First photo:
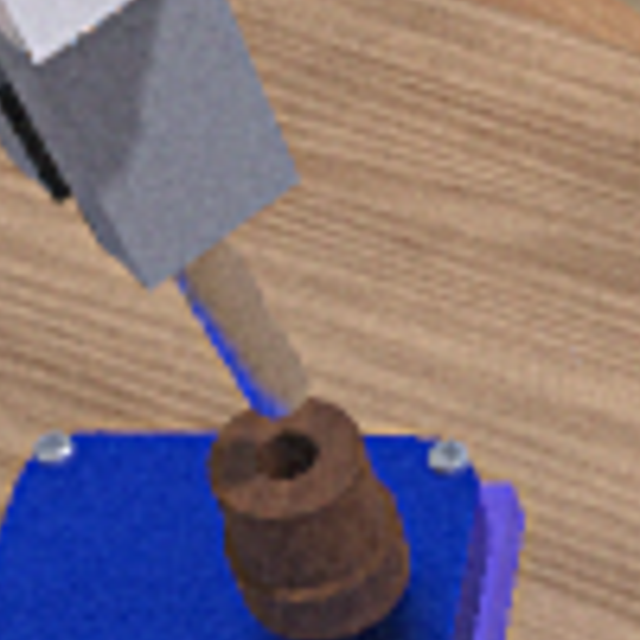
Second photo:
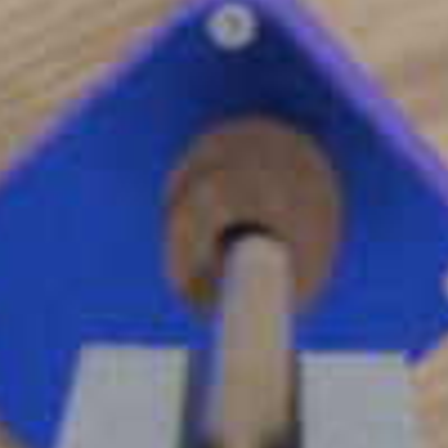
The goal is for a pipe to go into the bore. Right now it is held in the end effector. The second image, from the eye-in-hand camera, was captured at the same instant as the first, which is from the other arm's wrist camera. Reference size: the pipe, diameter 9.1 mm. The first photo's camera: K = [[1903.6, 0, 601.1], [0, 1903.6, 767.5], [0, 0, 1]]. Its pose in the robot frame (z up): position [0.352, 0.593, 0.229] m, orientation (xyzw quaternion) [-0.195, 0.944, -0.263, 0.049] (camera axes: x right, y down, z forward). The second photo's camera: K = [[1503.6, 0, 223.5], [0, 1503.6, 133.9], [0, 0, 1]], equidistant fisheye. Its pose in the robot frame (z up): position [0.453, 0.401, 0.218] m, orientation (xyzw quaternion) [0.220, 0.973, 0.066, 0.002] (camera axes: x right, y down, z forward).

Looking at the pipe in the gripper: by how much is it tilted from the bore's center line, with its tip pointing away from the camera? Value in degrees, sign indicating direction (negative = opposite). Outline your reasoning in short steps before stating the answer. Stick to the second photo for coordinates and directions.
Tip at [257, 269]
30 mm back along its center line: [248, 384]
If it were straight, that would be at [249, 347]
The difference has a component of 37.9 px further from the camera
At about 8.46 px/mm, that's 37.9 / 8.46 = 4.5 mm
Its tail end leans asin(4.5 / 30) = 9° that way, so its tip points nearer to the camera
So: -9

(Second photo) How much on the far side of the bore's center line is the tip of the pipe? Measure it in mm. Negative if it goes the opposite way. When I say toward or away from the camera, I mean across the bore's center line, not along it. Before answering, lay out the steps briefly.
The second photo: tip at [257, 269], bore at [245, 253]
The first photo: tip at [279, 391], bore at [284, 454]
Let g be the gap along the axis, d the offset away from the second photo's camera, and s the offset to the right in the second photo
s ≈ 1.8 mm
In the second photo it looks 1.9 mm out along the axis: 0.28 g + 0.96 d - 0.02 s = 1.9
In the first photo it looks 8.4 mm out along the axis: 0.69 g - 0.19 d - 0.7 s = 8.4
Solving: g = 13.5 mm, d = -1.9 mm
So: -1.9

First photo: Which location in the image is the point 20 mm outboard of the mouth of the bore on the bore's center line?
[249, 357]

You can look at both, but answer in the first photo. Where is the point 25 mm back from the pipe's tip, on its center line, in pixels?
[210, 273]

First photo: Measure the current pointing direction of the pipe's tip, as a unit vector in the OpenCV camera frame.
[0.21, 0.43, 0.88]

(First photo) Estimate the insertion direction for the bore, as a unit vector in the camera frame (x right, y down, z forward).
[0.09, 0.52, 0.85]

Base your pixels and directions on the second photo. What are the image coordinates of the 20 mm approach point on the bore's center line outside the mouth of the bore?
[239, 297]

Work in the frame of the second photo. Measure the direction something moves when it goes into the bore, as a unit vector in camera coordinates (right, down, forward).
[0.05, -0.20, 0.98]

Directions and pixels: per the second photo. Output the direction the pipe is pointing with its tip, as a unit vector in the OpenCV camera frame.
[0.05, -0.34, 0.94]

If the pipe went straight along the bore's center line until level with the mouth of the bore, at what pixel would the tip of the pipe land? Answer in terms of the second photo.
[260, 241]

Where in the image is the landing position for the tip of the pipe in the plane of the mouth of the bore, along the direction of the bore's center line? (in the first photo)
[301, 455]
